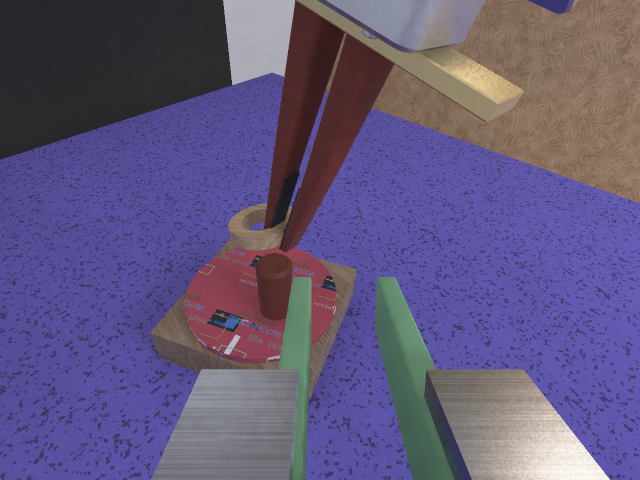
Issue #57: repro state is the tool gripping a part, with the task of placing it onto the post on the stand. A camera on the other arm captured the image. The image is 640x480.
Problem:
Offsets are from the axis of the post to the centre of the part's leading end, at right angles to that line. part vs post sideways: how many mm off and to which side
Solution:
4 mm, left
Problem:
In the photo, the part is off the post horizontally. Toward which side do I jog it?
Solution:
The right side
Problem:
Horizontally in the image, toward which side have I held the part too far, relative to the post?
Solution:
The left.
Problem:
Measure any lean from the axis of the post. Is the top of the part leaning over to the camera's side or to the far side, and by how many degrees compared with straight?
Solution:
To the far side, 9.0 degrees.
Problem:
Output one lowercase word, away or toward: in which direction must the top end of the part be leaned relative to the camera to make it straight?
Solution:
toward
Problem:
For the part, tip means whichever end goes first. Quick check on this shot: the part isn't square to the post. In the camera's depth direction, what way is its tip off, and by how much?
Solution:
Toward the camera, 9.0°
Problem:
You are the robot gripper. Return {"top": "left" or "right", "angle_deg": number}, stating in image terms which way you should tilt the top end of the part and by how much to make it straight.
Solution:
{"top": "right", "angle_deg": 7.3}
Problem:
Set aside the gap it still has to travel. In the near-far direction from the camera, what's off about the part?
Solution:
It's too near the camera.
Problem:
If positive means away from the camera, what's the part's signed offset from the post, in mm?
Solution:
-3 mm
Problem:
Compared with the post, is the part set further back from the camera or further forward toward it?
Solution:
Further forward
